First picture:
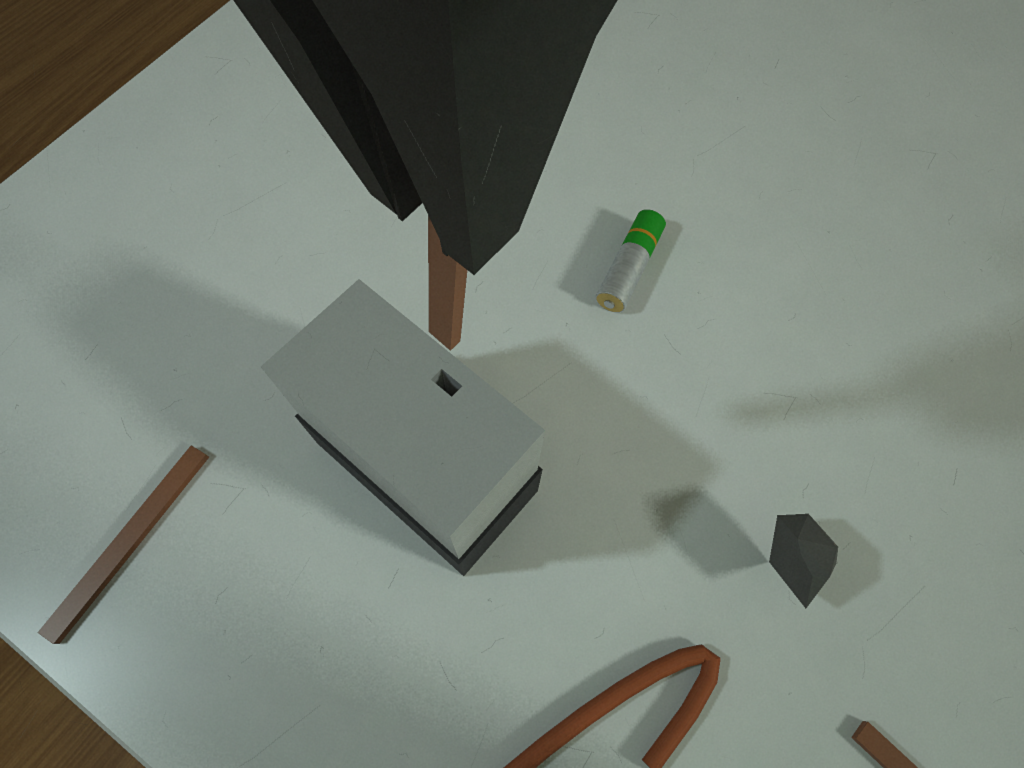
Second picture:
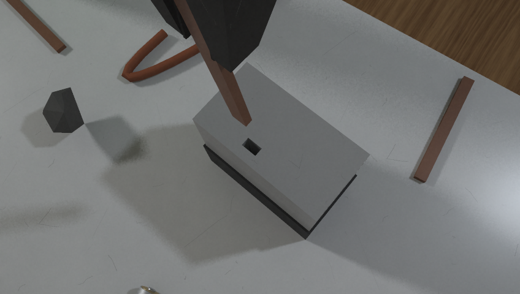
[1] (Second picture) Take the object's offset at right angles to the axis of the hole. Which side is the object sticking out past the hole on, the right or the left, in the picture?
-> left

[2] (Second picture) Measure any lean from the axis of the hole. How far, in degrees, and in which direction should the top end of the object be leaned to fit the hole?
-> 5° to the right

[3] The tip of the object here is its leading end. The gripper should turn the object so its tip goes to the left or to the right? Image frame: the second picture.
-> So the tip goes to the left.

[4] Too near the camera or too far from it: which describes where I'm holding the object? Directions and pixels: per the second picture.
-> Too far from it.

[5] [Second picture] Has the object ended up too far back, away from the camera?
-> Yes

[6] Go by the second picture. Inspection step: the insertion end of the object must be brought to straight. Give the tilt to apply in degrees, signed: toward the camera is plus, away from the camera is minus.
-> -2°
